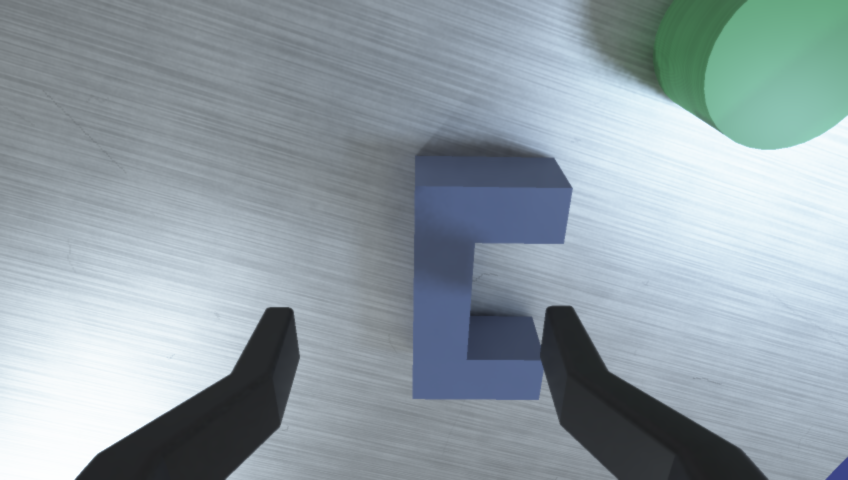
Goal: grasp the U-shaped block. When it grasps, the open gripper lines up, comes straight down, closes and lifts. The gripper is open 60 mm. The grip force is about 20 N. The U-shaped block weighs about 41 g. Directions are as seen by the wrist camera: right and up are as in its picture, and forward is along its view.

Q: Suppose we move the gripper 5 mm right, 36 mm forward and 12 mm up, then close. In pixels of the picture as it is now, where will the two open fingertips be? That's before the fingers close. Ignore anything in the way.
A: [340, 275] and [533, 274]

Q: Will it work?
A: Yes

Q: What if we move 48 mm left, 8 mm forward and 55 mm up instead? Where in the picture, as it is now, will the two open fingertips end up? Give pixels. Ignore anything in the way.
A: [119, 116] and [351, 116]

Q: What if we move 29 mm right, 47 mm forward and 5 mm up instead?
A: [417, 294] and [599, 294]
